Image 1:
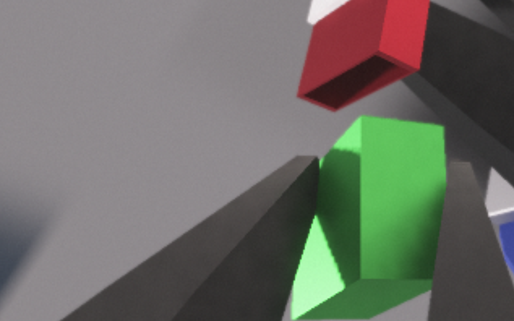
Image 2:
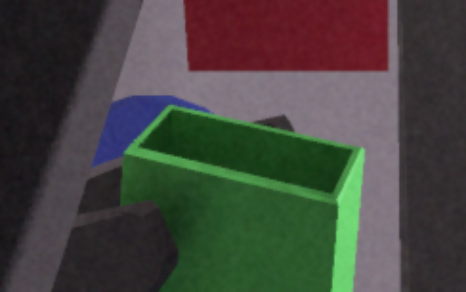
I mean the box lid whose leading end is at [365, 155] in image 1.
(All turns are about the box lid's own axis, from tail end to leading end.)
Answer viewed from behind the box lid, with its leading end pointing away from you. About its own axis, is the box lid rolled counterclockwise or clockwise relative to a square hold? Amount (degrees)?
clockwise, 27°

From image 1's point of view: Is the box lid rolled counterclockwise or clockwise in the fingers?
clockwise

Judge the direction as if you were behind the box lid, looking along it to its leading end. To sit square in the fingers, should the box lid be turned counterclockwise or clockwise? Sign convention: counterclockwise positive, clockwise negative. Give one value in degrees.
27

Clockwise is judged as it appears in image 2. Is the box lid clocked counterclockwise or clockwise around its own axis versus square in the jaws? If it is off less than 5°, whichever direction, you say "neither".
counterclockwise
